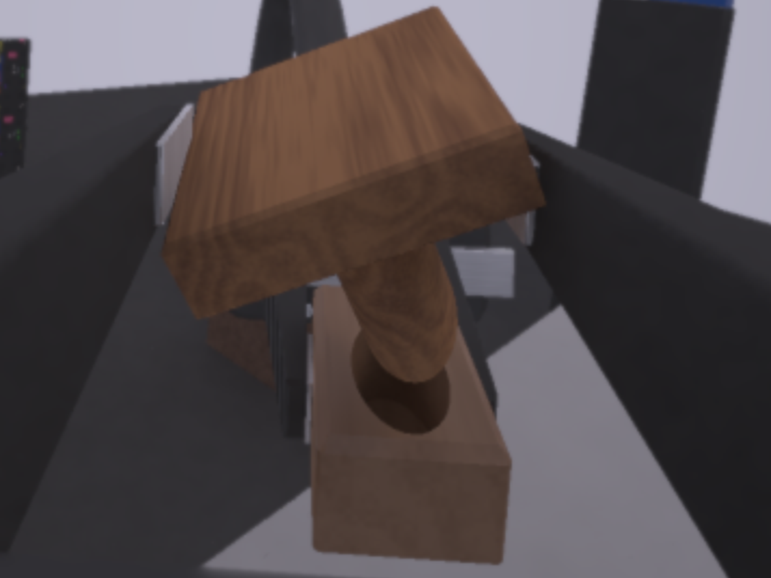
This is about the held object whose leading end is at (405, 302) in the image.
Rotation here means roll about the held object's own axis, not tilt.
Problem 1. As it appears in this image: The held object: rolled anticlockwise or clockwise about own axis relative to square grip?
Anticlockwise
